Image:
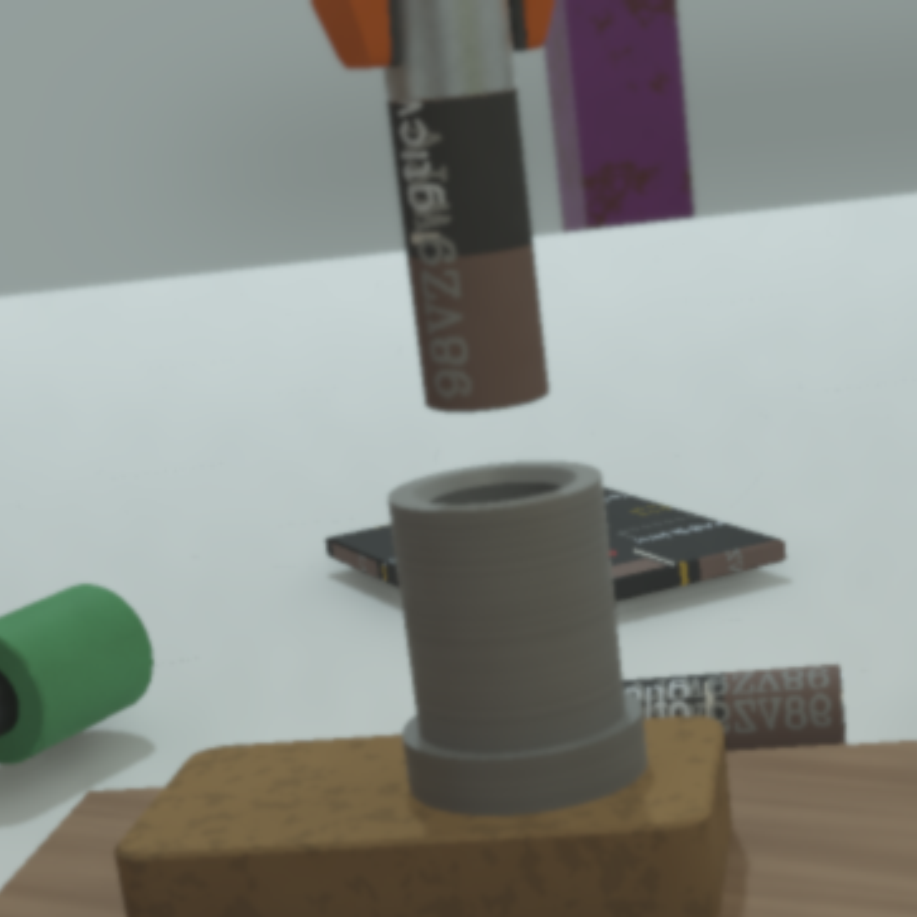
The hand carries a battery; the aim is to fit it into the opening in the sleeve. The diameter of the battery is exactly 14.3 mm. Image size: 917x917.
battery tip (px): (487, 401)
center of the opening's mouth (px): (494, 484)
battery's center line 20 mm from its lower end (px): (466, 222)
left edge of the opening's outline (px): (425, 492)
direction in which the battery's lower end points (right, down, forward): [0.09, 0.94, 0.33]
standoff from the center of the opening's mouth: 9.8 mm
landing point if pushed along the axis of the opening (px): (497, 485)
